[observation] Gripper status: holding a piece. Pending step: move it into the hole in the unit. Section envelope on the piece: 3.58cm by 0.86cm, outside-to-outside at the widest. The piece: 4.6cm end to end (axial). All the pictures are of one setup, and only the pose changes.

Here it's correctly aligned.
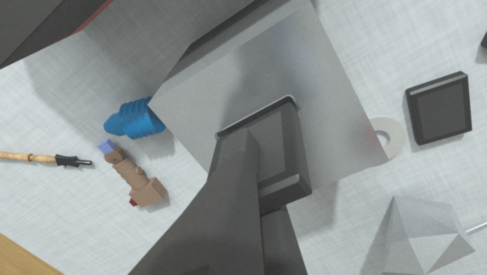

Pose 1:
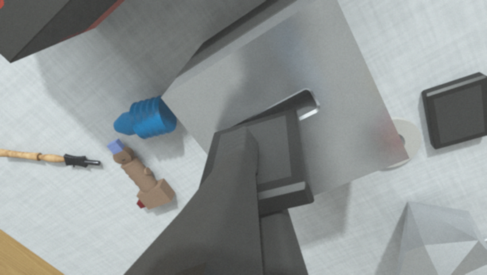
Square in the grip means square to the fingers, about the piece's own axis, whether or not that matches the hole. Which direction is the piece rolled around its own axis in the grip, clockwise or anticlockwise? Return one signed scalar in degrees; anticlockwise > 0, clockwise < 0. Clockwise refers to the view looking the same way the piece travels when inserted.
-12
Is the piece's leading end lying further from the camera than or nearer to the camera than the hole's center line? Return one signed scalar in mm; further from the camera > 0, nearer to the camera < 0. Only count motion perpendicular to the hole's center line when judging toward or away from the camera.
3.7
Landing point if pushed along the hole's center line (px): (256, 126)
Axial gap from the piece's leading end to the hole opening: 0.6 mm

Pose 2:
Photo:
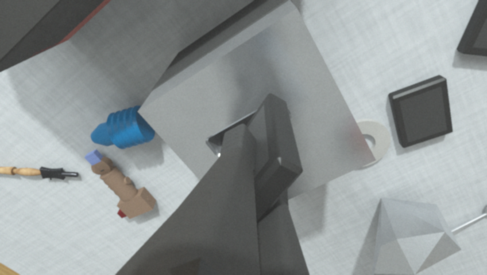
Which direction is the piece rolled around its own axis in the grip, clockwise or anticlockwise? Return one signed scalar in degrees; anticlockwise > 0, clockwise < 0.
26
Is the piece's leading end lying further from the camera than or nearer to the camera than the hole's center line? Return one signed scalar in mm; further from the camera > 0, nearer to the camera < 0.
-1.5
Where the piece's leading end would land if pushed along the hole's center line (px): (254, 126)
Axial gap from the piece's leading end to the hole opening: 3.1 mm

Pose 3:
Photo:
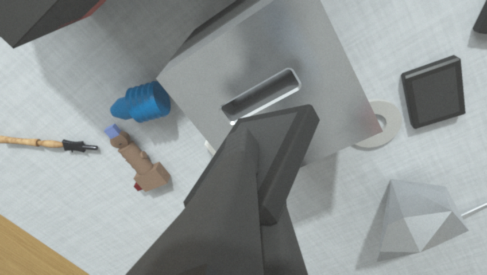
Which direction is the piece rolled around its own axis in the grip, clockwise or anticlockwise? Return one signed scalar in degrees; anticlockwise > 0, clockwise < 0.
-3
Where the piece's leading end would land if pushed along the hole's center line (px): (275, 98)
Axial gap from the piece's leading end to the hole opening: 18.1 mm

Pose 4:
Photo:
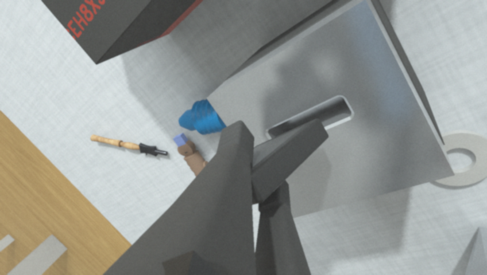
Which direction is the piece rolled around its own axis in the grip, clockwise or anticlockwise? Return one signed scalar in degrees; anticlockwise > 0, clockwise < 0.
12
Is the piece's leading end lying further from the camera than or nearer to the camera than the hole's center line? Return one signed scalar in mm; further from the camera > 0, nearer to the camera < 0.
4.9
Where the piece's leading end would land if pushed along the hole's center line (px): (294, 130)
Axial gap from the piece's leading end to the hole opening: 9.0 mm

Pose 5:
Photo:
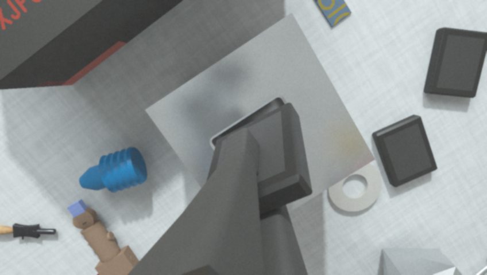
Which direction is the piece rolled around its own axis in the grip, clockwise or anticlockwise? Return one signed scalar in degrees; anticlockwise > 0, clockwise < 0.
0
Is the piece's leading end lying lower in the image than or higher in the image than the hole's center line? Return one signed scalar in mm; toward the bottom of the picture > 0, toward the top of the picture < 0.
-1.3
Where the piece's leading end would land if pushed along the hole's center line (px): (254, 124)
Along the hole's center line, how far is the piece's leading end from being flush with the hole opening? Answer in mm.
Unclear from nearly end-on: roughly 6 to 21 mm. A look from the side would settle it.

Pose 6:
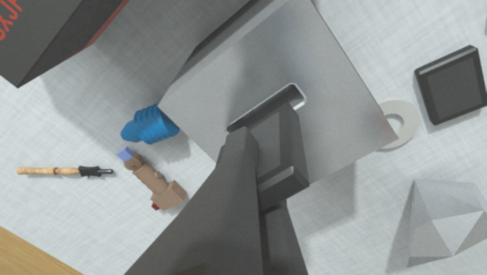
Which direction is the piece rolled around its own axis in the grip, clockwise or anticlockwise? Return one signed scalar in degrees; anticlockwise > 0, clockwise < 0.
7
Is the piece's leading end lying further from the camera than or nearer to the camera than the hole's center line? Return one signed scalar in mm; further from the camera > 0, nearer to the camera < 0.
3.5
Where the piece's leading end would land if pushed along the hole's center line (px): (258, 122)
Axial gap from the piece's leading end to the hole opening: 7.5 mm

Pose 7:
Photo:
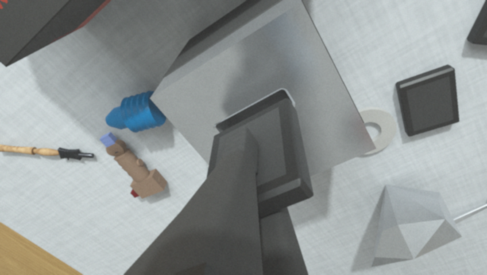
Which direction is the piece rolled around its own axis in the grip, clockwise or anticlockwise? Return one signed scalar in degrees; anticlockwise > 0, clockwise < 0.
0
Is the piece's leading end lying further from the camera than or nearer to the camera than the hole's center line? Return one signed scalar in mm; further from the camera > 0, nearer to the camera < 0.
-3.8
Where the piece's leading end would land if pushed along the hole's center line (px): (254, 109)
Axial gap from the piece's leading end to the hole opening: 11.9 mm
